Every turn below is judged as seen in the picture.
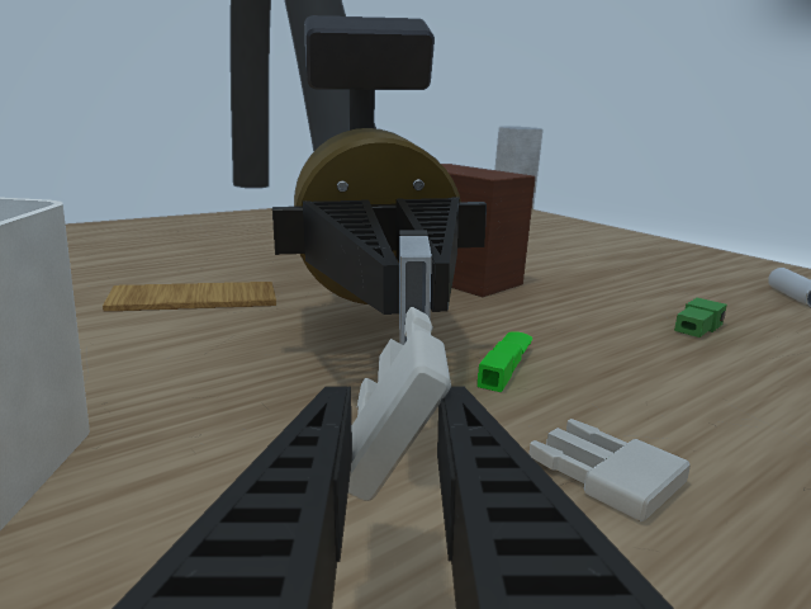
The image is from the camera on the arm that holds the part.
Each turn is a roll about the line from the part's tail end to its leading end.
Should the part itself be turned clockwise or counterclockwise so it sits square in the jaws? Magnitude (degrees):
counterclockwise, 30 deg
